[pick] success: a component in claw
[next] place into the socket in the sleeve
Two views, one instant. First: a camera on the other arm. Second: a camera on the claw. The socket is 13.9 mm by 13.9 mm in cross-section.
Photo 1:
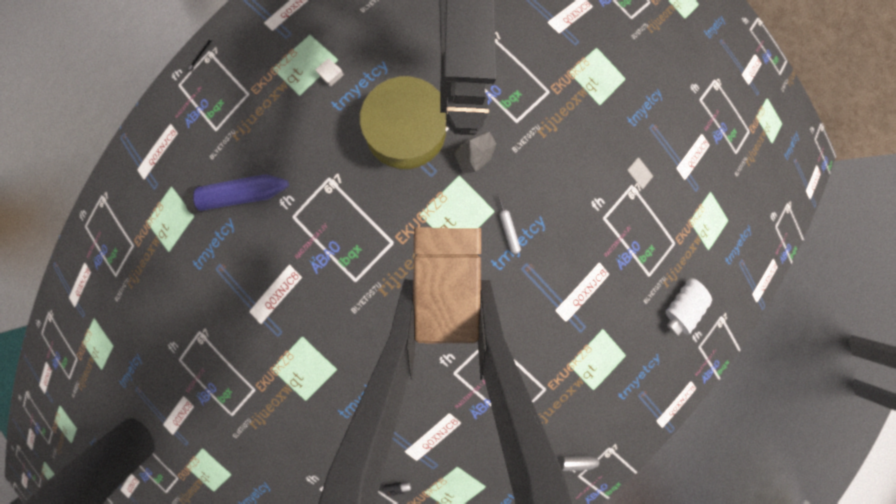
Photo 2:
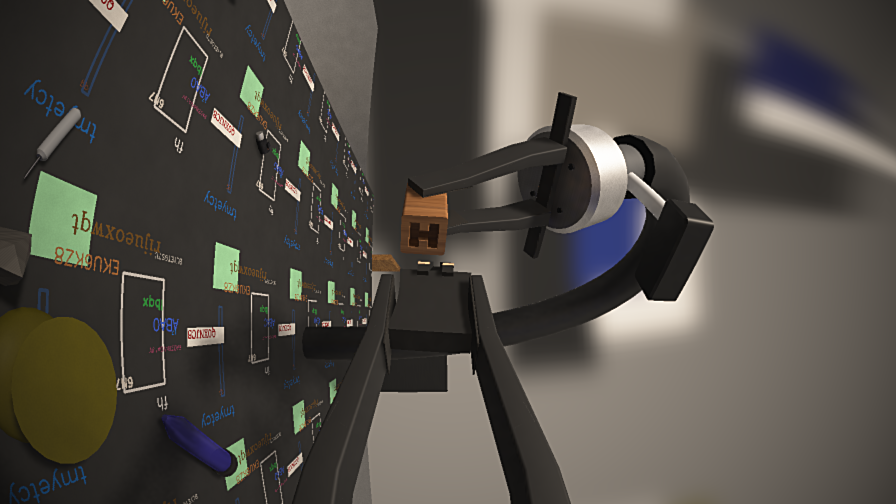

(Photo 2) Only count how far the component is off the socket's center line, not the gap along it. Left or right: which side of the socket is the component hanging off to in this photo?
right
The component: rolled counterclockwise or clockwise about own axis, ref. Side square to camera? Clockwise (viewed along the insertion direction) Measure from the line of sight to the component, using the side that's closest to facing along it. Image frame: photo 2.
Counterclockwise
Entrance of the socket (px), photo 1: (447, 228)
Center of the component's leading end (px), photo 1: (465, 131)
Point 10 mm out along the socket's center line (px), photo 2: (423, 247)
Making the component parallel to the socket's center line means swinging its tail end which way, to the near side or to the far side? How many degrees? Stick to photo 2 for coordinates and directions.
1 degree to the far side
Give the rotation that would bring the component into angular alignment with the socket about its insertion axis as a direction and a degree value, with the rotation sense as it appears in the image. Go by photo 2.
clockwise 3 deg
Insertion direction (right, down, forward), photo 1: [-0.01, 1.00, 0.05]
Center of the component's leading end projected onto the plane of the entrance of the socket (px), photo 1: (465, 228)
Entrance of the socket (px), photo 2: (423, 235)
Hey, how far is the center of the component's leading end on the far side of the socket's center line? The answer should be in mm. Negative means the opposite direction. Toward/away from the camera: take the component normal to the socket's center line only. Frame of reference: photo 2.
-5.9
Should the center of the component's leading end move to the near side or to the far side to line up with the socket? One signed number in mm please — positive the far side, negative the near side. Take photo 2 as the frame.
+5.9
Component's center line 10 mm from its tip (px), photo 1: (465, 105)
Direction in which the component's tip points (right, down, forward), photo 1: [-0.01, 1.00, -0.02]
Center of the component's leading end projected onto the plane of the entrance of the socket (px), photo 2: (436, 225)
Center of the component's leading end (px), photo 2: (436, 269)
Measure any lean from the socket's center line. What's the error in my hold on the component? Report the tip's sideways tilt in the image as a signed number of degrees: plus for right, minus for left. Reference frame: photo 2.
4°
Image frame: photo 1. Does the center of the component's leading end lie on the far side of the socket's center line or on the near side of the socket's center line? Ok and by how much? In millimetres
5.6 mm to the near side
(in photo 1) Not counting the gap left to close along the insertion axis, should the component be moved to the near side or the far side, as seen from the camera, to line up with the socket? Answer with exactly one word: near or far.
far
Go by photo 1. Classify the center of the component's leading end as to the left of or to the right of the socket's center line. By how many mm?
6.3 mm right
